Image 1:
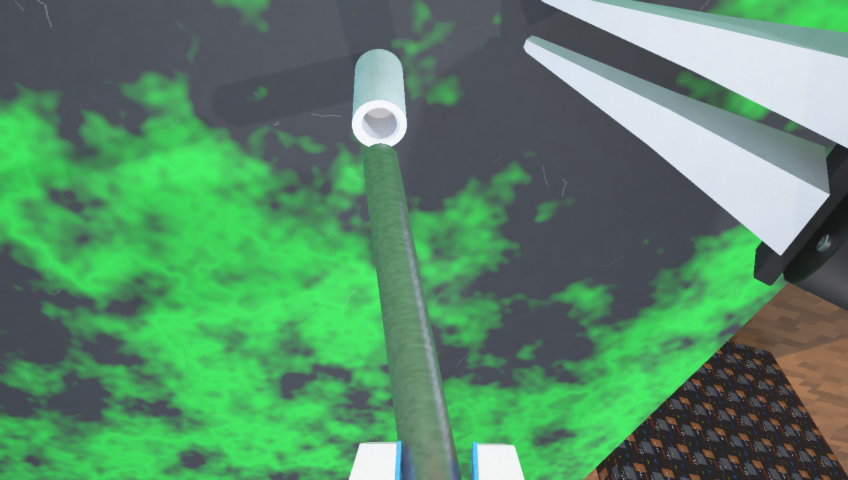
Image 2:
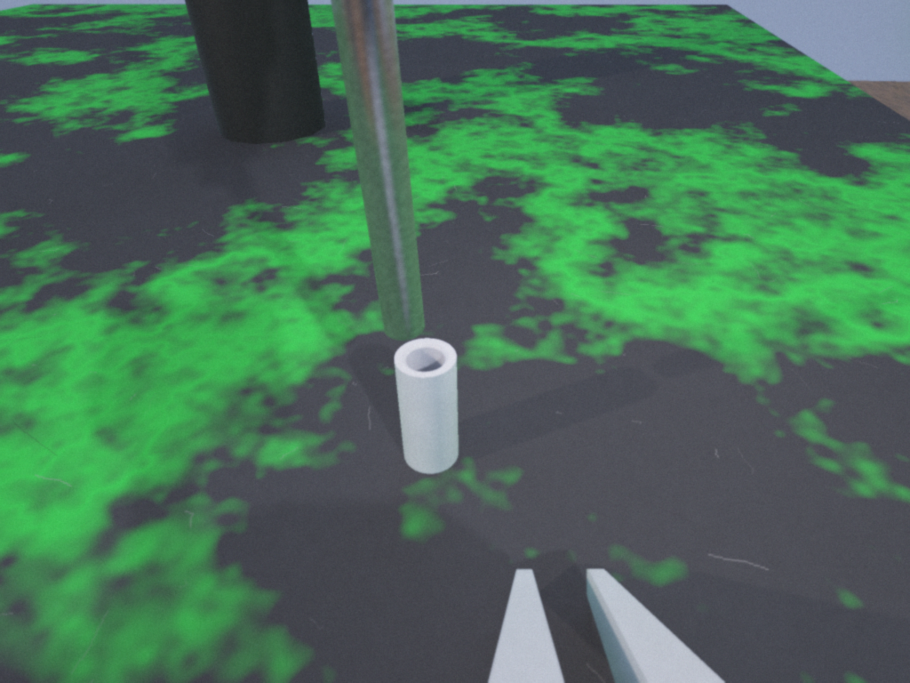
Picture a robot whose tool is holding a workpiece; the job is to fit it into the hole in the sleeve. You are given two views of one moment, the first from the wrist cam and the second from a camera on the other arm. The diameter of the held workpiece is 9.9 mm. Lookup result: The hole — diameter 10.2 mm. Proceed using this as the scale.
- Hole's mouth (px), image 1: (379, 125)
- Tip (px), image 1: (379, 158)
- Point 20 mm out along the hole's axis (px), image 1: (379, 162)
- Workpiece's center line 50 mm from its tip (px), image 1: (400, 285)
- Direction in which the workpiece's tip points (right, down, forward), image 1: [-0.14, -0.66, 0.73]
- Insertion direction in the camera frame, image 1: [-0.06, -0.64, 0.77]
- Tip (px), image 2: (404, 326)
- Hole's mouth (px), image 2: (425, 357)
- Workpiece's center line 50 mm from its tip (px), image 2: (377, 120)
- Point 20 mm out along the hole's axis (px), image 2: (421, 289)
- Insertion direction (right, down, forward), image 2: [0.02, 0.79, 0.61]
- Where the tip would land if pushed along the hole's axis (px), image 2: (407, 359)
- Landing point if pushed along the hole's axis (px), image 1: (379, 139)

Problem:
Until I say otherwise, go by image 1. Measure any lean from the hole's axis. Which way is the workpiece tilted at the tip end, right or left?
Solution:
Left

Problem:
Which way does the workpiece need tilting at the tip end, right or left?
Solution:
Right

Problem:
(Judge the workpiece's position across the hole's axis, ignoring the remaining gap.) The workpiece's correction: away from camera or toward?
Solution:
Toward the camera.

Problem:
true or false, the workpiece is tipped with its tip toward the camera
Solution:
true

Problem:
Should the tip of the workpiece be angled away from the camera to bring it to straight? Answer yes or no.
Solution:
yes
